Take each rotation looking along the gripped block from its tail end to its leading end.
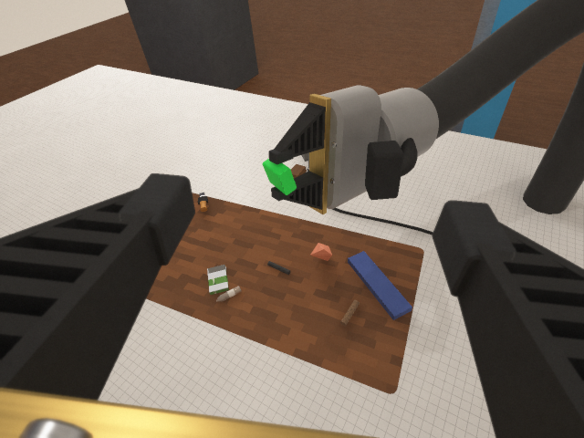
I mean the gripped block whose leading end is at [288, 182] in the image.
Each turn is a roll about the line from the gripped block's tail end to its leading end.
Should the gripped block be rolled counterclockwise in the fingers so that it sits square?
yes

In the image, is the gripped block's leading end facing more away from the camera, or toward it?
toward
